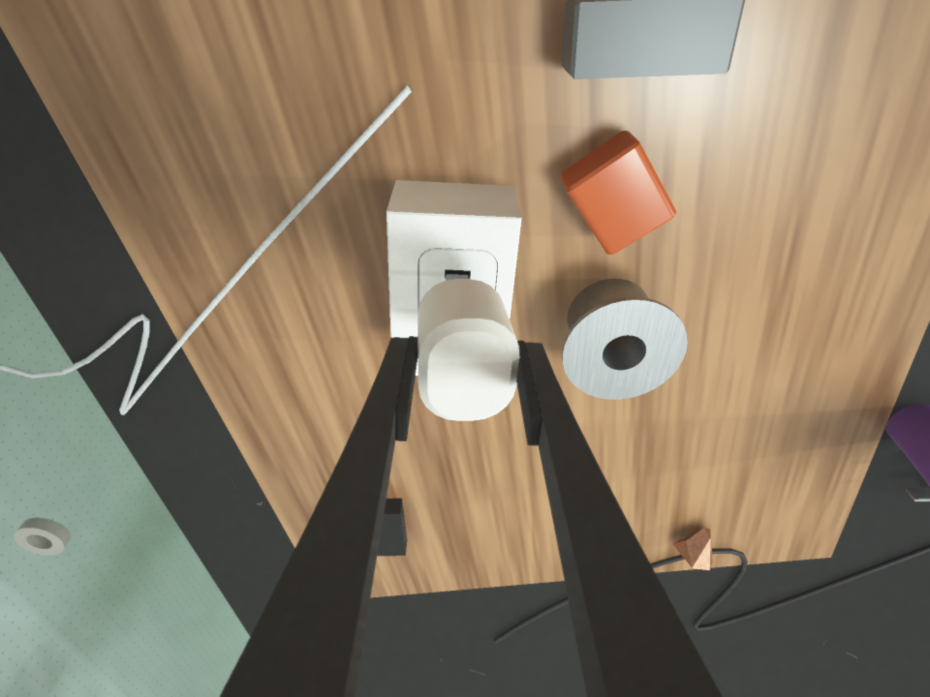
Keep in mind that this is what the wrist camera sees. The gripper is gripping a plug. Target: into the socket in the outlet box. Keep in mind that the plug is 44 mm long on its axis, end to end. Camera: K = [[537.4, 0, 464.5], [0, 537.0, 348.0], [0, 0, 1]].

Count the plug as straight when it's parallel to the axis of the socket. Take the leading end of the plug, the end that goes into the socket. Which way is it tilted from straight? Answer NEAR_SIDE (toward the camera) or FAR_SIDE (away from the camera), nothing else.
FAR_SIDE
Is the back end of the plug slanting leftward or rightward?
It slants rightward.
